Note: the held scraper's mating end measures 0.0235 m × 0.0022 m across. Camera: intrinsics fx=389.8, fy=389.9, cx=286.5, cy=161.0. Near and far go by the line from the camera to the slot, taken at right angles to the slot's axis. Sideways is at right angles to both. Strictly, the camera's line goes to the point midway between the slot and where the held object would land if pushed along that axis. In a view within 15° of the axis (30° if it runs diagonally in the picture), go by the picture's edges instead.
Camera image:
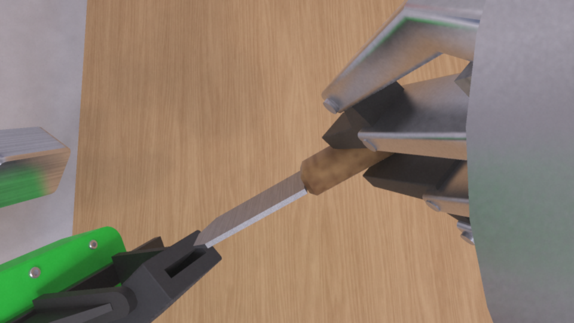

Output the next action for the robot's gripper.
Swing the held scraper's rear end 14 degrees up in the image and 12 degrees towards the camera, pivoting on its tip. Roll it 17 degrees clockwise, as seen from its rear end. Shift the held scraper 3.1 mm down in the image and 2.6 mm towards the camera. Then slide it straight in.

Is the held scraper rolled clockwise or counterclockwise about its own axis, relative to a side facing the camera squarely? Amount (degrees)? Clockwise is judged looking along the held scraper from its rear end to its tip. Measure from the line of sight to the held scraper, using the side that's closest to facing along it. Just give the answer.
counterclockwise, 18 degrees

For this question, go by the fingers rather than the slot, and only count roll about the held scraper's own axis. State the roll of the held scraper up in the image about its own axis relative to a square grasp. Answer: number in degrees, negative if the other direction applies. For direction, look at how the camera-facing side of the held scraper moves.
-1
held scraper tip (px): (196, 240)
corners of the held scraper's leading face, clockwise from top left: (199, 233), (200, 235), (194, 248), (193, 246)
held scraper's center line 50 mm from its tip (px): (298, 184)
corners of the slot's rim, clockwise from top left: (164, 269), (200, 245), (206, 252), (171, 278)
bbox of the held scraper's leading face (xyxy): [193, 233, 200, 248]
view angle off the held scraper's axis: 64 degrees
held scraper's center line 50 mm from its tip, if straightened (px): (273, 165)
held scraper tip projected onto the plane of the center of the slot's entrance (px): (184, 252)
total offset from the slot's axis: 4.0 mm
